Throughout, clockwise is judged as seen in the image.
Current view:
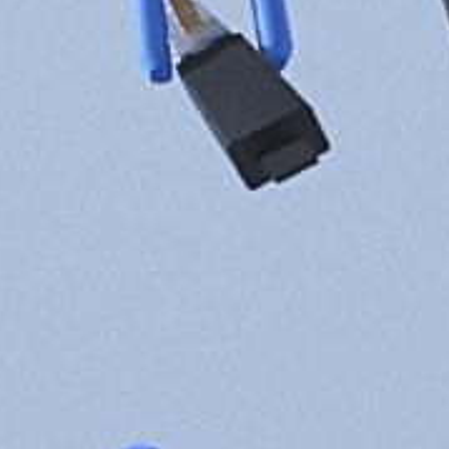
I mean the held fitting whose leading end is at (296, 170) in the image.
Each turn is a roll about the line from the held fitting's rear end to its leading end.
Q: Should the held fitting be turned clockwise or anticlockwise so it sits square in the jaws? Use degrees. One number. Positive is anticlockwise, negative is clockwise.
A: -22

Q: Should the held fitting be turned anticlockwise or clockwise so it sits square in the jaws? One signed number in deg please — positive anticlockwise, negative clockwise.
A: -22
